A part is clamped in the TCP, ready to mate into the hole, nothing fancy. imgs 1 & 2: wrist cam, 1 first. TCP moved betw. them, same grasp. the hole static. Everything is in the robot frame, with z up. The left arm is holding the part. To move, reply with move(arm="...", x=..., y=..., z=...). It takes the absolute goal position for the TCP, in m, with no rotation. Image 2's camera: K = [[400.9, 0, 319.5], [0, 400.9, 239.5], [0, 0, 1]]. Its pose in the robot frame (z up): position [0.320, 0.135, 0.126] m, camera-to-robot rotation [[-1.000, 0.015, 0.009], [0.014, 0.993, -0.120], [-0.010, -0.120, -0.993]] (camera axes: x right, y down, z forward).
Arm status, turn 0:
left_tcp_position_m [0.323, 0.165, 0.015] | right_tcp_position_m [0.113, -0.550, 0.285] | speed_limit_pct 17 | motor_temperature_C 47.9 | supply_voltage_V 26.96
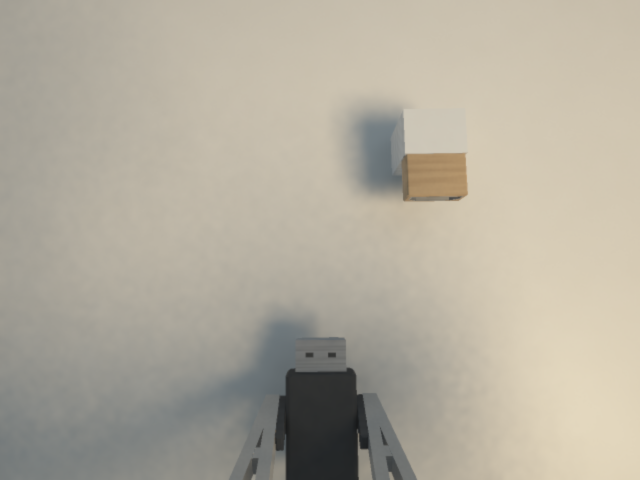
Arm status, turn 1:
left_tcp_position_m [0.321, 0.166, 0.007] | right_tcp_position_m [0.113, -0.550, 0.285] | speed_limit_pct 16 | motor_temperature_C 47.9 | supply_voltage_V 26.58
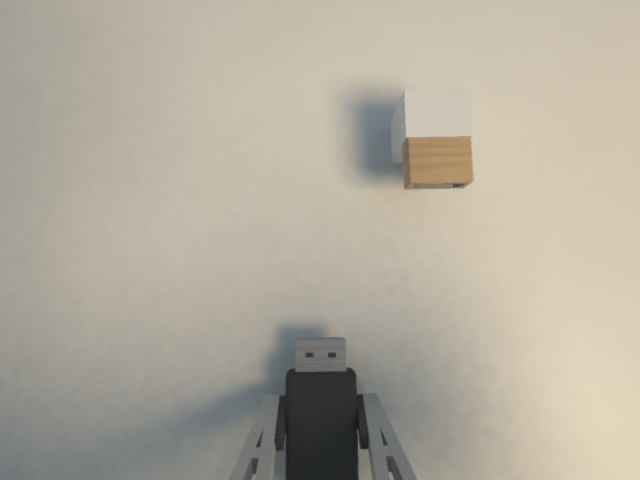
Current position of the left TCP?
[0.321, 0.166, 0.007]
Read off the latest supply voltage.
26.58 V
